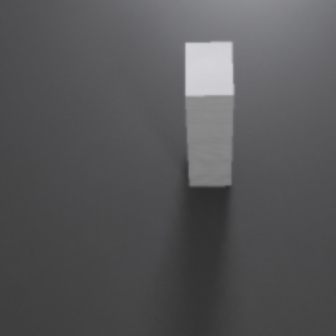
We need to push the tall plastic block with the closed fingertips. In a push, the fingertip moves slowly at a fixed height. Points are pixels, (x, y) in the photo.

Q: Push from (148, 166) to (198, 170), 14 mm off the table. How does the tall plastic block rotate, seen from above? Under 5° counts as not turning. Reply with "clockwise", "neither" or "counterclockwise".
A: counterclockwise
